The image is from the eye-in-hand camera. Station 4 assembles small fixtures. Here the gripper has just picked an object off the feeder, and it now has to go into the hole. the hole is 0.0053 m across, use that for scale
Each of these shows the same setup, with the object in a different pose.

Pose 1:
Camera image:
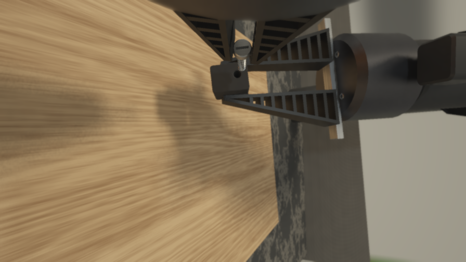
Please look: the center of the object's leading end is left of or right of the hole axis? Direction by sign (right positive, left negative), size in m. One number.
0.0028

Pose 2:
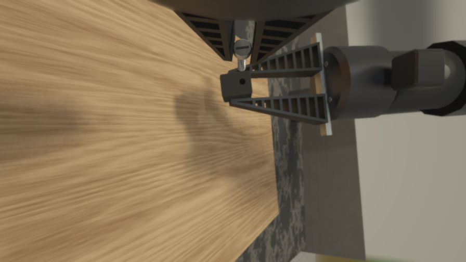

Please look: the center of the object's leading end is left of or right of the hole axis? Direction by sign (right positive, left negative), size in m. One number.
-0.0013

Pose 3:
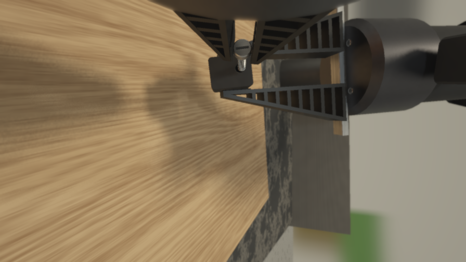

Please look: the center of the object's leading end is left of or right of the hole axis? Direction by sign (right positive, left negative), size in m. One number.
0.0012

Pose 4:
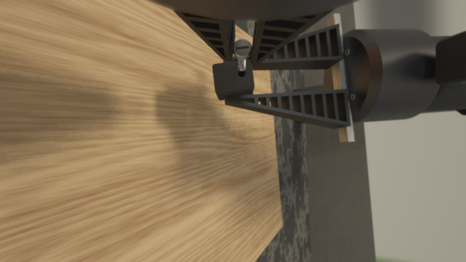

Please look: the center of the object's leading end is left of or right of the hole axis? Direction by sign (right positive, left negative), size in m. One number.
0.0000

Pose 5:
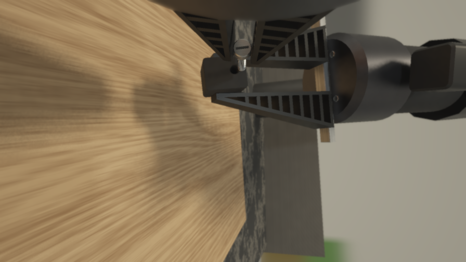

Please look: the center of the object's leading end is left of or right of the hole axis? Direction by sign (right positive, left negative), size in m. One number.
0.0044

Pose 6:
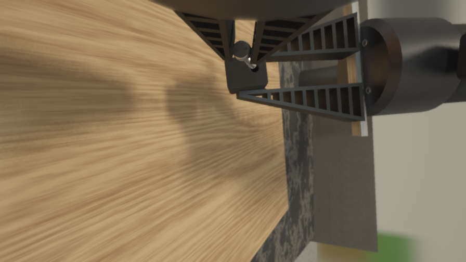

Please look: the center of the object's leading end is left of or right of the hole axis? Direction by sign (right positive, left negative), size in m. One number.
-0.0017
